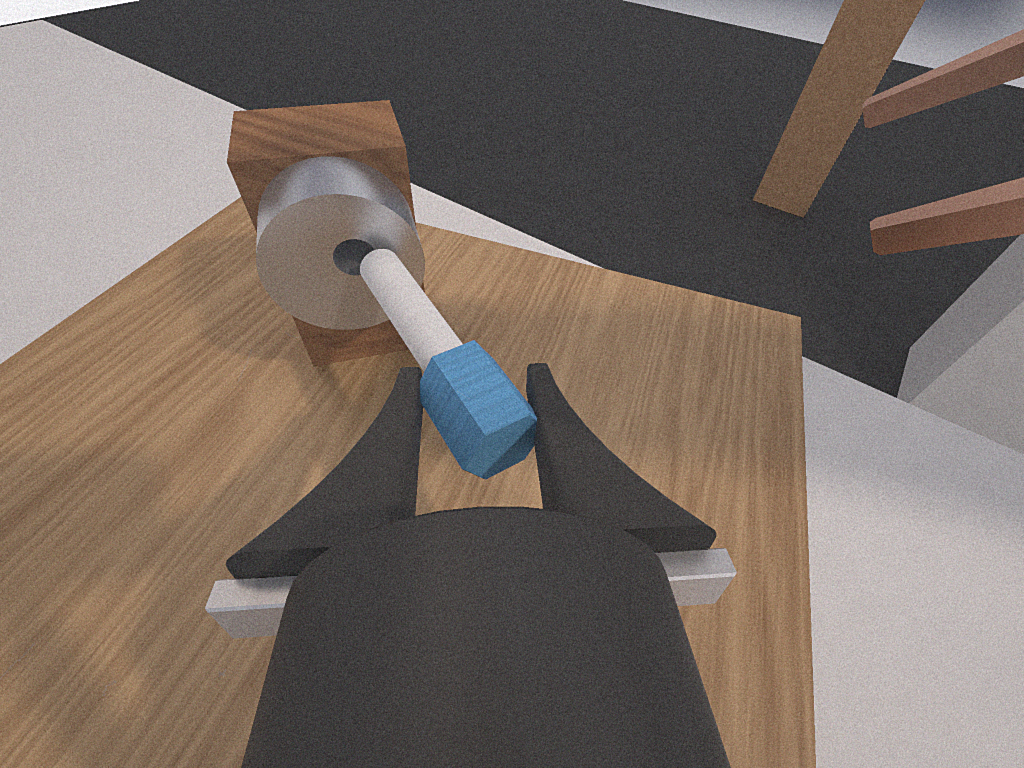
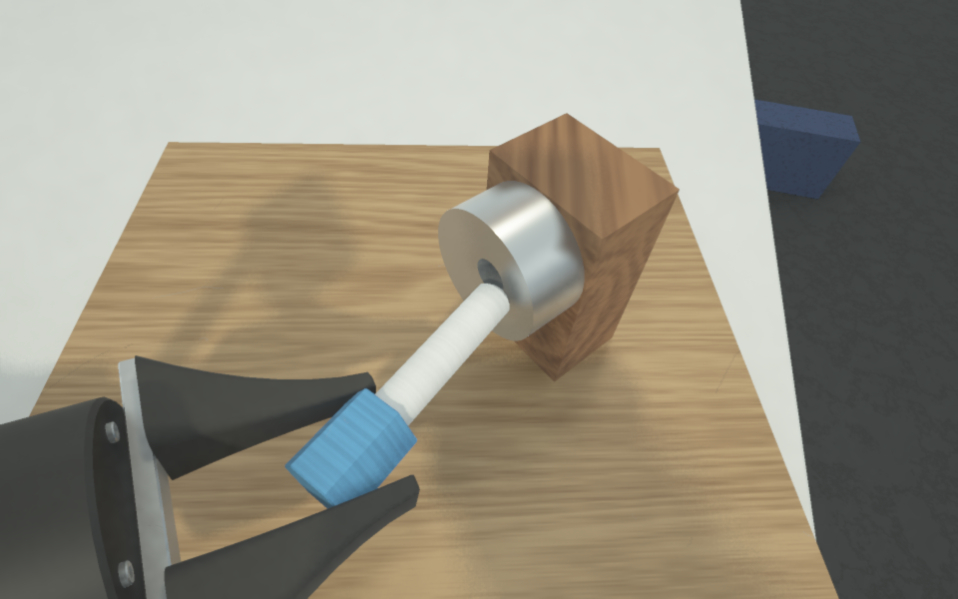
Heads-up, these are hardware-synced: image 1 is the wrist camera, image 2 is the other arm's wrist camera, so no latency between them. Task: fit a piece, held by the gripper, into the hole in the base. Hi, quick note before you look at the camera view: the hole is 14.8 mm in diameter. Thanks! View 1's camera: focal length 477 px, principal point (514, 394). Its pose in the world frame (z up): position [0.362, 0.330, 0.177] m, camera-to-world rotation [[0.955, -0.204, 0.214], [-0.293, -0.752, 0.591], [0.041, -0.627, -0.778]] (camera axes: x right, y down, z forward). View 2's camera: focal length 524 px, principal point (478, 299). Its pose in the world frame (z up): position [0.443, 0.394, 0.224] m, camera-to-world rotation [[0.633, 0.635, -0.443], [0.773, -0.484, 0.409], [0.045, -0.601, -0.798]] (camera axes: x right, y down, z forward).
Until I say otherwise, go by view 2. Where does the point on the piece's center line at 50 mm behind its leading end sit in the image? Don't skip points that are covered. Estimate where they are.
(406, 394)

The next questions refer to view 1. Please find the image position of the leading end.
(377, 264)

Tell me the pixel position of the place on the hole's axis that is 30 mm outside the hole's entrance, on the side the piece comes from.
(364, 313)

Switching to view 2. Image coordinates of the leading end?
(496, 295)

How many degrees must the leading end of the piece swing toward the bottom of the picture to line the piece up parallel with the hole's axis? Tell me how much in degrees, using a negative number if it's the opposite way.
13

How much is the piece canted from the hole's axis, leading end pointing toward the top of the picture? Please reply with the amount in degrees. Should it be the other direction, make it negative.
13

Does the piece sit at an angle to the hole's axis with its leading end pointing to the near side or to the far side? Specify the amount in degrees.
Far side, 7 deg

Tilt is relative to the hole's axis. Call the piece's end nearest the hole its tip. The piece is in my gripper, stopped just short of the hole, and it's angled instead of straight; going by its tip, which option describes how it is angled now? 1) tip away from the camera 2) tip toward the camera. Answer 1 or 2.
1

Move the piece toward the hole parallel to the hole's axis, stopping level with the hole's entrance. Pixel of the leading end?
(502, 291)

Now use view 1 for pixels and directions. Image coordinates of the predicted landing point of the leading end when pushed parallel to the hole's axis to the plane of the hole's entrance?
(376, 259)

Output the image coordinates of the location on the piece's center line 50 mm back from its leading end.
(440, 353)

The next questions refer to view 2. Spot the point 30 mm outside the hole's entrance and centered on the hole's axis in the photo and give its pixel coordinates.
(423, 316)

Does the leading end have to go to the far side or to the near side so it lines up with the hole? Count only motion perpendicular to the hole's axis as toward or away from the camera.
Far side

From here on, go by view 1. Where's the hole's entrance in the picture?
(355, 257)

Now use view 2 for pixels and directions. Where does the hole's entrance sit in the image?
(490, 276)
